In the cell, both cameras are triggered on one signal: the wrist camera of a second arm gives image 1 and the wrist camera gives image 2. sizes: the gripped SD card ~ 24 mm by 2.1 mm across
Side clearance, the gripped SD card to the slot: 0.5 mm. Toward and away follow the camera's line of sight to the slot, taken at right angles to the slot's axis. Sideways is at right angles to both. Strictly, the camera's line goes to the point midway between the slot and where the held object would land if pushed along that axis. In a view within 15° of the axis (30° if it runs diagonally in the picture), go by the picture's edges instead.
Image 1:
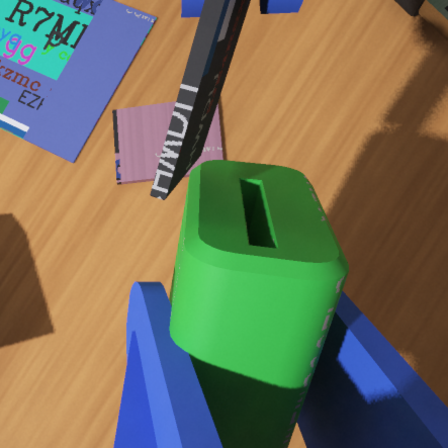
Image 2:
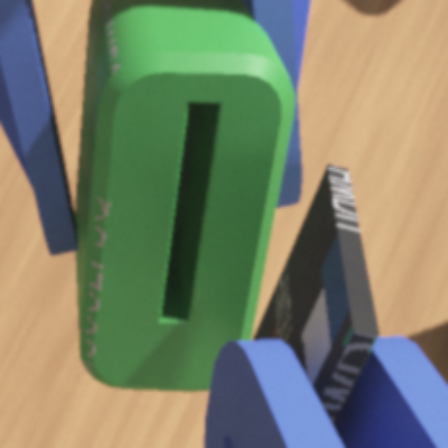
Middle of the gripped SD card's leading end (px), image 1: (177, 174)
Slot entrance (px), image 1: (255, 208)
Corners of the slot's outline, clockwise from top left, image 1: (240, 178), (260, 180), (276, 247), (249, 244)
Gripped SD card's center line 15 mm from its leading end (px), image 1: (210, 66)
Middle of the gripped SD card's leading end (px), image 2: (292, 269)
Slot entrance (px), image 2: (188, 219)
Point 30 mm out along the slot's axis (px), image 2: (225, 377)
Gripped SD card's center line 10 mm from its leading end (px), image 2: (296, 316)
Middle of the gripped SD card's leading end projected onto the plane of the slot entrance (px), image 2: (289, 258)
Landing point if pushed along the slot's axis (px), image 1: (175, 189)
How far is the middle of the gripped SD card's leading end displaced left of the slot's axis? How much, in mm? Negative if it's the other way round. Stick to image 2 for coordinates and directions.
-8.6
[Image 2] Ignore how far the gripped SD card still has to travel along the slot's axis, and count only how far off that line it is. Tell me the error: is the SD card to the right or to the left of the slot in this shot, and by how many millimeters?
To the right, 8.6 millimeters
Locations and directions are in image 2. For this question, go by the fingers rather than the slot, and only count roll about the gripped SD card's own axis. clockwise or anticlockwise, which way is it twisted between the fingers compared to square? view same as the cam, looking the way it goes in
clockwise
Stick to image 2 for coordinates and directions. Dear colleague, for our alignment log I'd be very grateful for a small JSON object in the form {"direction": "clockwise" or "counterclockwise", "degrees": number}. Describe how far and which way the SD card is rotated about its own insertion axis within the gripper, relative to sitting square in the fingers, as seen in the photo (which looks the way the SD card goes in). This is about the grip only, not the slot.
{"direction": "clockwise", "degrees": 12}
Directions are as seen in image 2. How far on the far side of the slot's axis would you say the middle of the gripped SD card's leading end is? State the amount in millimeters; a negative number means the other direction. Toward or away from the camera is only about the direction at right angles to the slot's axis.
8.3
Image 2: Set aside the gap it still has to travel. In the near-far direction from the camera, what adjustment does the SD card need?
Move it nearer the camera.
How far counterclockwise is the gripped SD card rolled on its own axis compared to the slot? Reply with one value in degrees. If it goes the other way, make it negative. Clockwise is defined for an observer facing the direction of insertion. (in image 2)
-11
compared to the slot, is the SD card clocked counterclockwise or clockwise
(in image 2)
clockwise
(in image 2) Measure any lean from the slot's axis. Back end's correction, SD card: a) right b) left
a
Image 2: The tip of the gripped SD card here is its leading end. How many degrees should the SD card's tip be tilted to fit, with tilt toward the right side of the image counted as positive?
-7°
